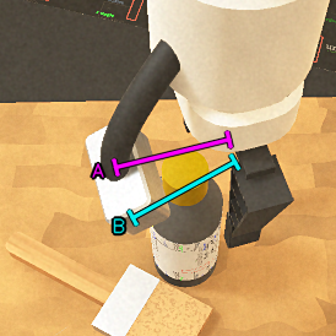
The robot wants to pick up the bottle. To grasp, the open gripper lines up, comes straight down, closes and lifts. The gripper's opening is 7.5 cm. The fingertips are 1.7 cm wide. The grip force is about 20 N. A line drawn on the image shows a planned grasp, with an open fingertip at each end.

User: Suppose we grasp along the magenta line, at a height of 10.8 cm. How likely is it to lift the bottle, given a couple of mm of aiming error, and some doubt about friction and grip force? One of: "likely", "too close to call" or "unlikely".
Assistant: unlikely
